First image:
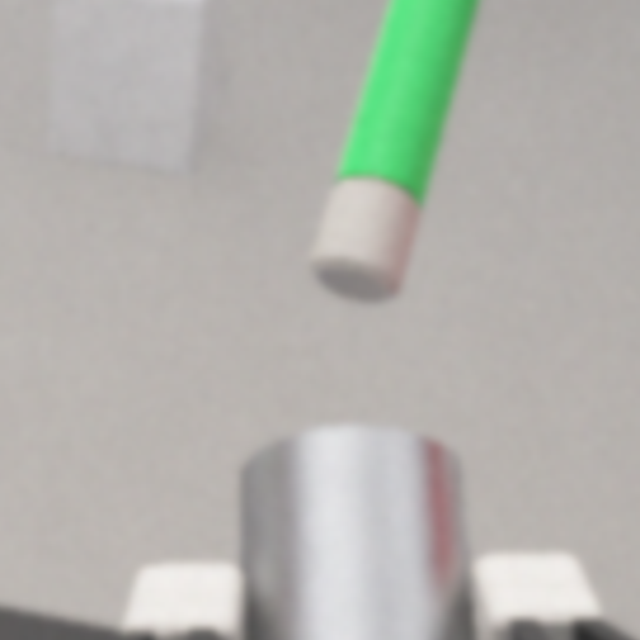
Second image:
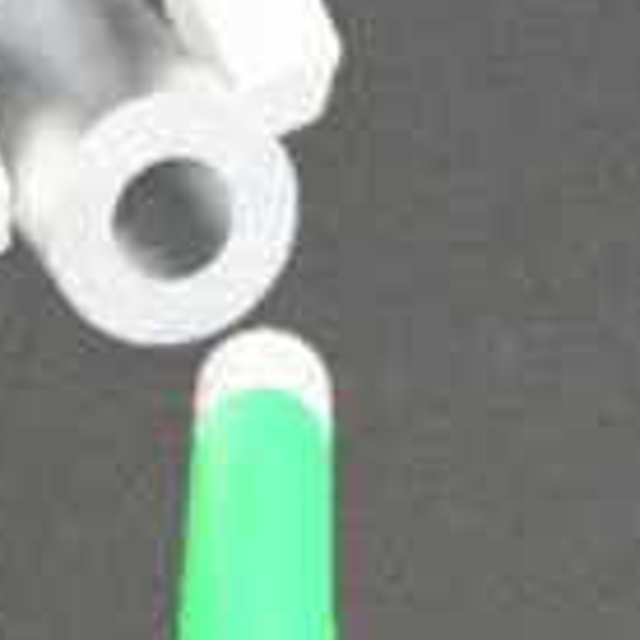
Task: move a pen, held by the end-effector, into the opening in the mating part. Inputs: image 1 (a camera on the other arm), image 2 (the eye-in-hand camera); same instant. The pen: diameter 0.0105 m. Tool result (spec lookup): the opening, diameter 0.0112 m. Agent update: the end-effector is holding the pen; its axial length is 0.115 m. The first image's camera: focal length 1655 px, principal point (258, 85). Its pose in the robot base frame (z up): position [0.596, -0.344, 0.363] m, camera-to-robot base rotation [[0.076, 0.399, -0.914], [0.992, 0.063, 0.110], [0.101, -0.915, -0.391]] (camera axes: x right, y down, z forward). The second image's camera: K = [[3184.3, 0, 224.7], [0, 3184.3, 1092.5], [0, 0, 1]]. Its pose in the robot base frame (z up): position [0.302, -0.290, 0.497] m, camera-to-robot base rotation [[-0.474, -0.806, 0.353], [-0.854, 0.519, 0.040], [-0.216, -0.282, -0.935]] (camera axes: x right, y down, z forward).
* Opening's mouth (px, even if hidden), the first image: (351, 474)
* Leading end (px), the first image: (353, 285)
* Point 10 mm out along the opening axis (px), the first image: (346, 383)
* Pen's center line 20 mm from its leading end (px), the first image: (397, 132)
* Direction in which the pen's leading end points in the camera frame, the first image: [-0.29, 0.83, -0.47]
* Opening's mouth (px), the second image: (173, 219)
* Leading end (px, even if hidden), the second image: (263, 389)
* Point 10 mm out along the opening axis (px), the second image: (207, 260)
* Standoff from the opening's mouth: 0.0244 m
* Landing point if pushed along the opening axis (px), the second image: (176, 281)
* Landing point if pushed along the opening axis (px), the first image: (364, 495)
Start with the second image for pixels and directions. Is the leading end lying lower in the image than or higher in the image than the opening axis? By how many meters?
0.0055 m lower
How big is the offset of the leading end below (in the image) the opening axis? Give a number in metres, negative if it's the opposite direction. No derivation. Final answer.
+0.0055
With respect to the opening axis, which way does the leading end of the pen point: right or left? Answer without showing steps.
Right
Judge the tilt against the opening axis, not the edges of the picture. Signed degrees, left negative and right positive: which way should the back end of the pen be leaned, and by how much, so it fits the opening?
+19°
